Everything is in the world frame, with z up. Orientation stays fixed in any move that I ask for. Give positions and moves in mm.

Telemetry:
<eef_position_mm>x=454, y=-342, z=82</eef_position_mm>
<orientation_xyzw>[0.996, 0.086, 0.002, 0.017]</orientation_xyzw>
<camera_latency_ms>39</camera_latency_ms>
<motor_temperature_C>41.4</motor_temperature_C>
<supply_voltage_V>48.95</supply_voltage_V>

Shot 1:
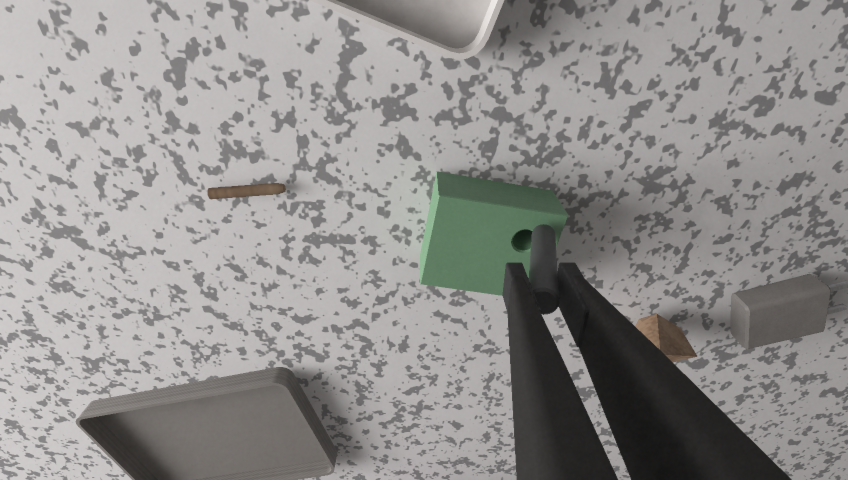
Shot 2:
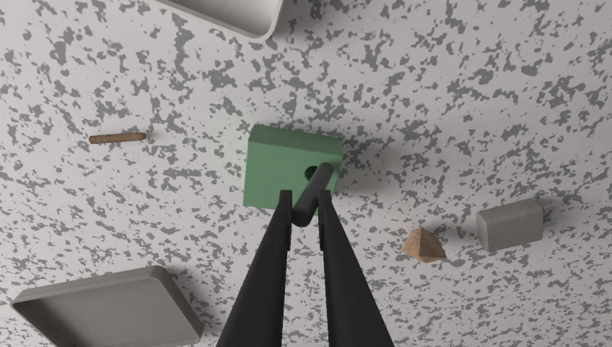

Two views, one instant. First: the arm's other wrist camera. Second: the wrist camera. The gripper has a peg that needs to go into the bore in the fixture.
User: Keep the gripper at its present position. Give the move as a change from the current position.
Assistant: x=0, y=0, z=0
